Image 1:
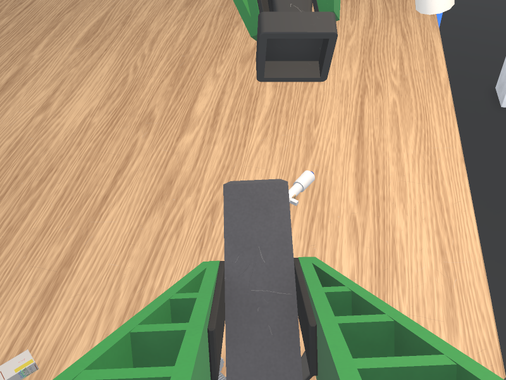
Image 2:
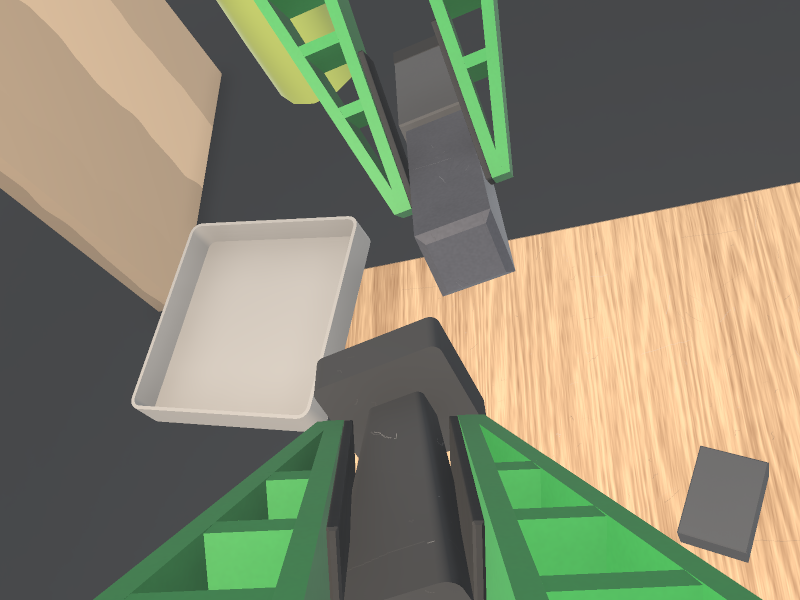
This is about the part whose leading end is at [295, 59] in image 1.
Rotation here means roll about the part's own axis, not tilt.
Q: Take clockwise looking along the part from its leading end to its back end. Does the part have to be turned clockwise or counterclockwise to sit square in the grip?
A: Counterclockwise
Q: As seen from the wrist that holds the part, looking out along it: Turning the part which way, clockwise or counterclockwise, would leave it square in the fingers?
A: Clockwise
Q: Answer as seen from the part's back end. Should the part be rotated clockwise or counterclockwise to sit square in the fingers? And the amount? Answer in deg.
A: 24° clockwise
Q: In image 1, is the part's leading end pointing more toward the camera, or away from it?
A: Toward
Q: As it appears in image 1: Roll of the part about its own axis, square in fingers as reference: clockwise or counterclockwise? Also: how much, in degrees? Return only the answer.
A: 24° clockwise
